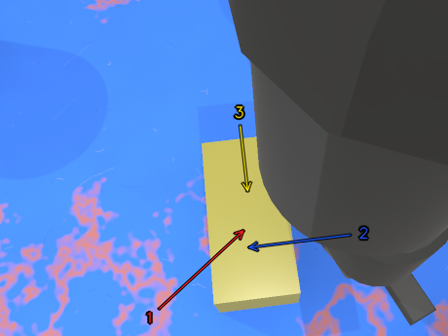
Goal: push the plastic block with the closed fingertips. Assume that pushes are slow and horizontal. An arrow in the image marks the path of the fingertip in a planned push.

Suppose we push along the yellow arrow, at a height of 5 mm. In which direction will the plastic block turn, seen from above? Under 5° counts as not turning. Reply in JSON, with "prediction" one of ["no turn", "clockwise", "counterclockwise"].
{"prediction": "no turn"}
